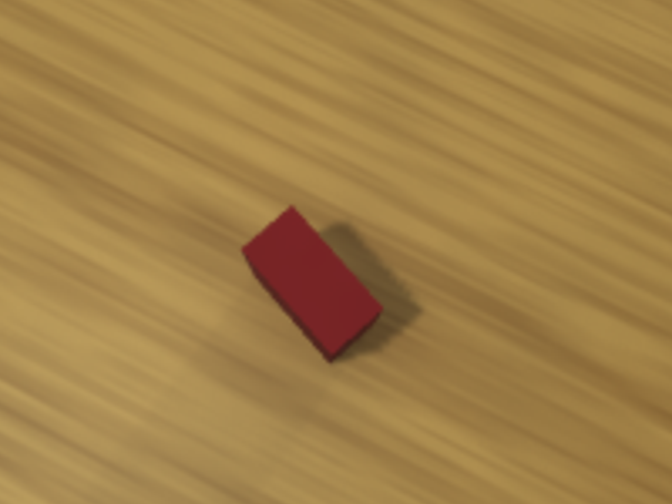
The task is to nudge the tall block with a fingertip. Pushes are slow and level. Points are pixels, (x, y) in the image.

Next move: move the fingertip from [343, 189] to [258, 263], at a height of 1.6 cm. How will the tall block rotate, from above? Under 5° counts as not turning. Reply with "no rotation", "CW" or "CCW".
CCW
